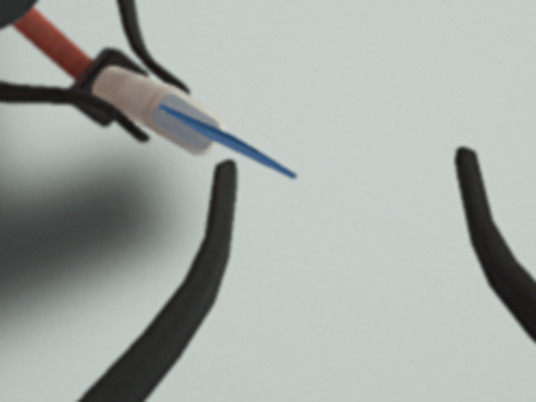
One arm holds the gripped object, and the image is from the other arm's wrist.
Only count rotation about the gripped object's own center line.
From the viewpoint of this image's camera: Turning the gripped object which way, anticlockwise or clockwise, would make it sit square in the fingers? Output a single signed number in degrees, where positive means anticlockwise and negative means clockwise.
-9.9

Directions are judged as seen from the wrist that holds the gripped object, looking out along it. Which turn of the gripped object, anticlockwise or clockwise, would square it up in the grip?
Anticlockwise
